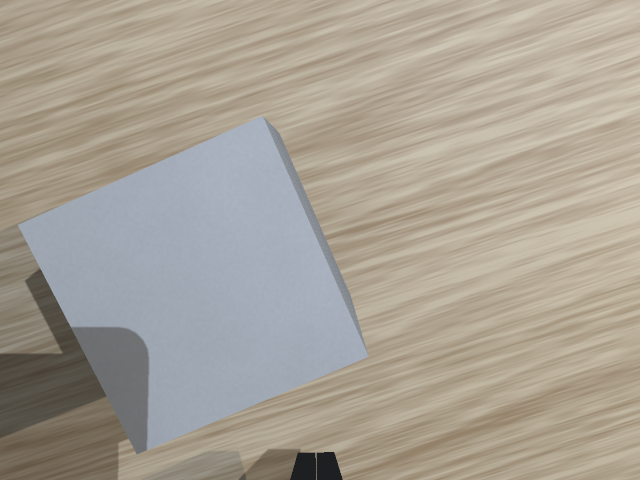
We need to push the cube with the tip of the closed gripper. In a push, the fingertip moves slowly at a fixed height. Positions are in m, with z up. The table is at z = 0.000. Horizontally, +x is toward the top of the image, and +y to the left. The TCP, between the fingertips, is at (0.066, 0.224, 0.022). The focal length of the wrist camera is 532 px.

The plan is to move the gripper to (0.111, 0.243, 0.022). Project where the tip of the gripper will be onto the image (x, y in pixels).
(244, 308)

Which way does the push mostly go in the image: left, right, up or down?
up

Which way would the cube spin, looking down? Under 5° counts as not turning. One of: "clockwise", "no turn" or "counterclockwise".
no turn
